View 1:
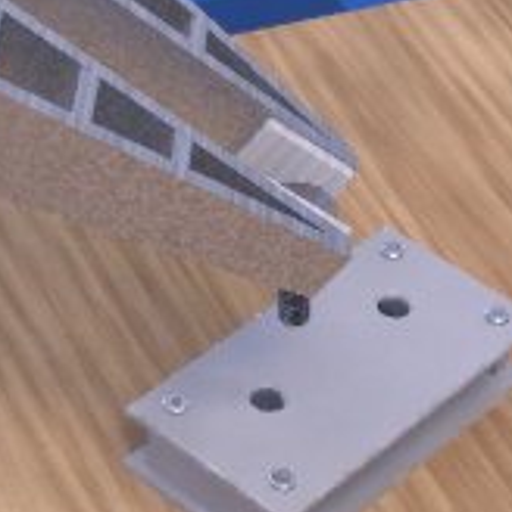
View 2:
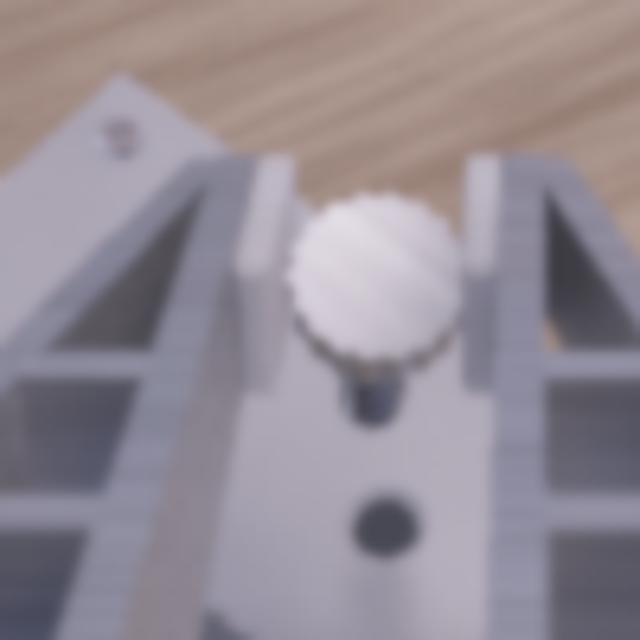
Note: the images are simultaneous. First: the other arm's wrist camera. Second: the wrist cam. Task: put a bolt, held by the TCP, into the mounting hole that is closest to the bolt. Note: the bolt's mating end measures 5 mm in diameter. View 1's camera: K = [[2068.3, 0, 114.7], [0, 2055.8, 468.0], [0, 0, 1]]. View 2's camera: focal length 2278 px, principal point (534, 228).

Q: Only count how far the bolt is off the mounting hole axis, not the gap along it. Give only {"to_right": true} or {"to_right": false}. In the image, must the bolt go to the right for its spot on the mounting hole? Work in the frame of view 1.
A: {"to_right": false}
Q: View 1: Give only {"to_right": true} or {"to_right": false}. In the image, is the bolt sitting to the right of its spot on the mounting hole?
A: {"to_right": true}
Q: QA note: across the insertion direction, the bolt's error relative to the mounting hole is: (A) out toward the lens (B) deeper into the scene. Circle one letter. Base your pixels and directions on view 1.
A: B
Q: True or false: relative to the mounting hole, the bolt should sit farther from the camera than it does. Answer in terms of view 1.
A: False
